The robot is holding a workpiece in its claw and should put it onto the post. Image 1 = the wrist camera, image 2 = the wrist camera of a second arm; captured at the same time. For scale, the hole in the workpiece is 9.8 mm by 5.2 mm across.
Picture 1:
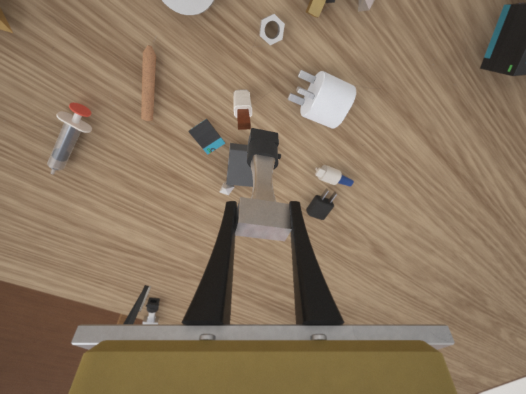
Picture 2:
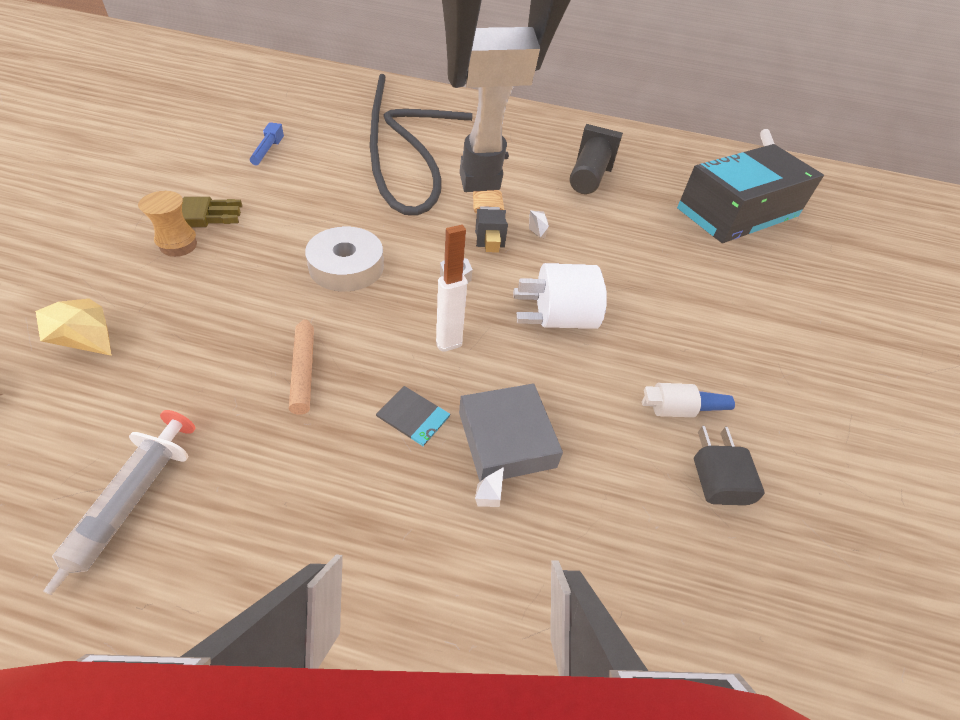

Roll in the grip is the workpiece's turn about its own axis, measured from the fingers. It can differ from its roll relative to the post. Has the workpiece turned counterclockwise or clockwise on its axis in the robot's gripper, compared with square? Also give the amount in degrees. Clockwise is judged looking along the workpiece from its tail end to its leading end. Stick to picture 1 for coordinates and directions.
clockwise, 13°
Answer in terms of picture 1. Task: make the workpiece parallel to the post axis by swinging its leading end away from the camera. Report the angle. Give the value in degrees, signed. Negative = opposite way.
14
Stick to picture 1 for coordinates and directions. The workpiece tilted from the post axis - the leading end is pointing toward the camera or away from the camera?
toward
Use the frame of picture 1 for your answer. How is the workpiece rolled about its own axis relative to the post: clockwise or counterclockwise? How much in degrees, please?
clockwise, 13°
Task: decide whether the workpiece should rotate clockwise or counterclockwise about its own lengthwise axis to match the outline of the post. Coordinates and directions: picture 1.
counterclockwise
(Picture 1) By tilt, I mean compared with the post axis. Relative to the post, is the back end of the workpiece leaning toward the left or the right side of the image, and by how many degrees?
Toward the left side, 7 degrees
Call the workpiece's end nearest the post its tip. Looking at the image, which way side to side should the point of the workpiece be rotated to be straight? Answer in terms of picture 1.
Left
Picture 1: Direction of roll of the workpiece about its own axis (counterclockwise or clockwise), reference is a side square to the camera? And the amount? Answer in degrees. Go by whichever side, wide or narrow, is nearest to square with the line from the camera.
clockwise, 13°
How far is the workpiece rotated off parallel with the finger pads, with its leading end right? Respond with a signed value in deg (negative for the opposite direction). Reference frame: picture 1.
0
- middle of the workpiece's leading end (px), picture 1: [262, 138]
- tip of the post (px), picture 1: [244, 126]
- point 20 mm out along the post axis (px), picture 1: [245, 137]
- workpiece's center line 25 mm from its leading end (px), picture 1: [262, 165]
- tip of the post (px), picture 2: [455, 228]
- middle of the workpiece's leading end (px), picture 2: [479, 180]
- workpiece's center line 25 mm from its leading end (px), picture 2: [486, 138]
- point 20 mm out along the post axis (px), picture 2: [458, 193]
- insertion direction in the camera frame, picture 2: [-0.08, 0.65, 0.76]
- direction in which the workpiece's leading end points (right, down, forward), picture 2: [-0.11, 0.41, 0.90]
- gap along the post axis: 23.8 mm
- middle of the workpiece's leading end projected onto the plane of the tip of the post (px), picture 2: [475, 223]
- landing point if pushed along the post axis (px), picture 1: [259, 124]
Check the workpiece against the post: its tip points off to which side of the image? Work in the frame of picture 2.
Left
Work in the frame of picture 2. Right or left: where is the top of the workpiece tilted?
right
